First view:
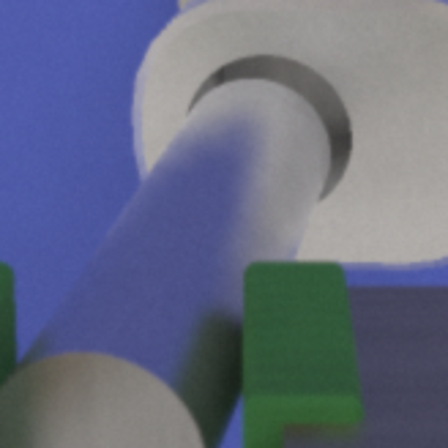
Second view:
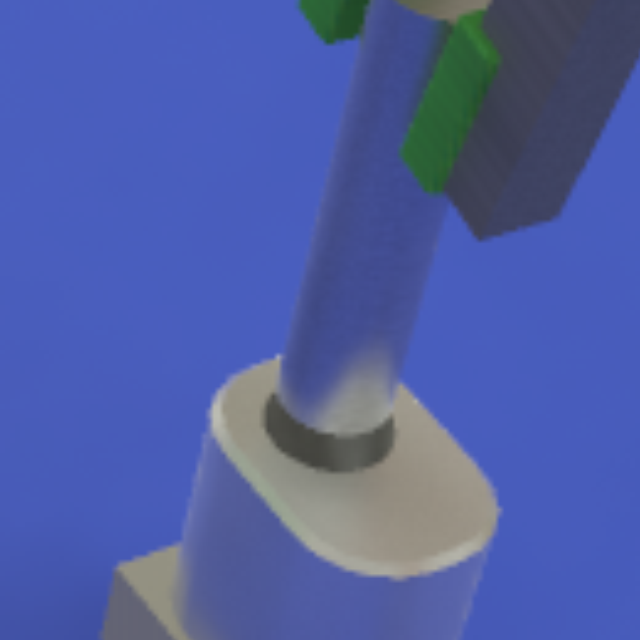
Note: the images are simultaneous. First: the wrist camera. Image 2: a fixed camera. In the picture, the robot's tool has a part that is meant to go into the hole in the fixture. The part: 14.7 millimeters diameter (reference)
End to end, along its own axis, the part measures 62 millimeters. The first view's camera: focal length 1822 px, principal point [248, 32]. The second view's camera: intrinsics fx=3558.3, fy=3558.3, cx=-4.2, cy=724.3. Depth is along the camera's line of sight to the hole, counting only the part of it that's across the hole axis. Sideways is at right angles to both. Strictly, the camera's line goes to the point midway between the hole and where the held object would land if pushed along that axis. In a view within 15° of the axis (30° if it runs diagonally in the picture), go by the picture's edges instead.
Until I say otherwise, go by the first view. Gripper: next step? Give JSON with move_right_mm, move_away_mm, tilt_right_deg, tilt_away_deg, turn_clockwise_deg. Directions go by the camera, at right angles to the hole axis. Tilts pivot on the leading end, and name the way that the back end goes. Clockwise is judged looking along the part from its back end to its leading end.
{"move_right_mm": 0.4, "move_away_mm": -0.2, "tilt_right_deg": 0, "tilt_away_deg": 0, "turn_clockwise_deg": 0}
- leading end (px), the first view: [255, 152]
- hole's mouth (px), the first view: [267, 136]
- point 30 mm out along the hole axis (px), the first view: [210, 246]
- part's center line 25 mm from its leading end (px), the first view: [205, 245]
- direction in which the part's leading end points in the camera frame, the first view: [0.17, -0.25, 0.95]
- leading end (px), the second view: [334, 393]
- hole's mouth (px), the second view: [329, 424]
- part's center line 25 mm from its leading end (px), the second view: [375, 239]
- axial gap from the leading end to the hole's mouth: 4.9 mm
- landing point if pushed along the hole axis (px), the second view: [327, 422]
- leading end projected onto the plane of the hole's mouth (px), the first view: [263, 136]

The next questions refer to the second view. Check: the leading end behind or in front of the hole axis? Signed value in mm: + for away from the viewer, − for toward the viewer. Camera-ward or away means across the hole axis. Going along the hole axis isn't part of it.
+0.3
